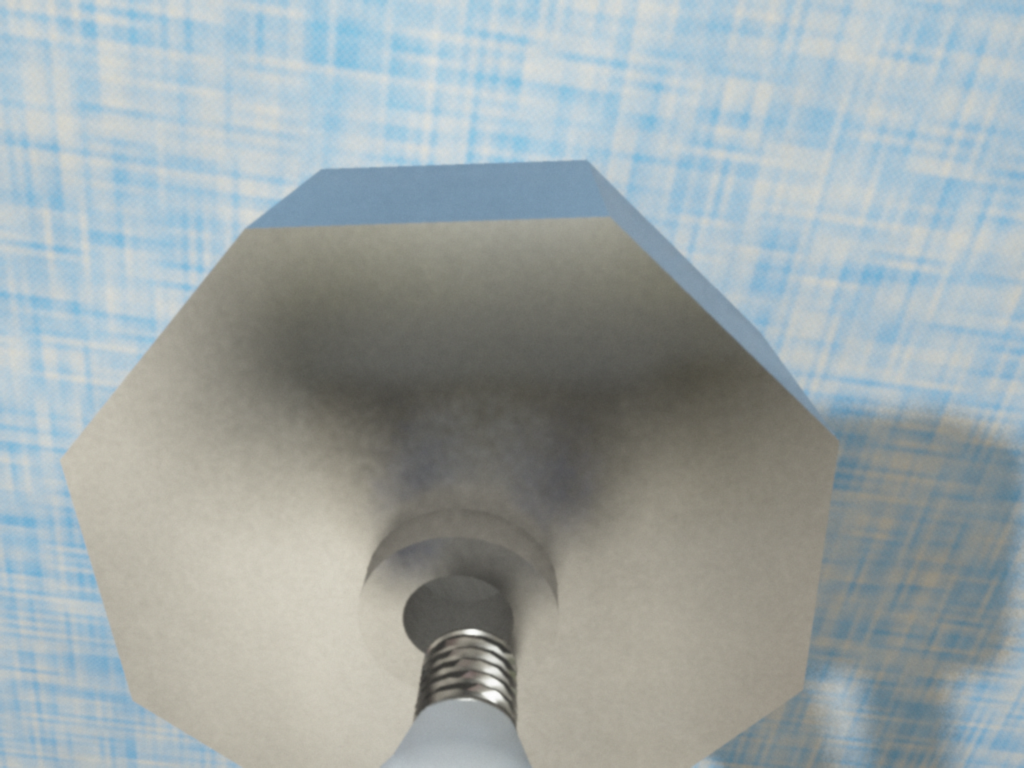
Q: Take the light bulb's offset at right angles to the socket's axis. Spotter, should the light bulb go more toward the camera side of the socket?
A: Yes

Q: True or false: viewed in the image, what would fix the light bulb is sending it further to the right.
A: False
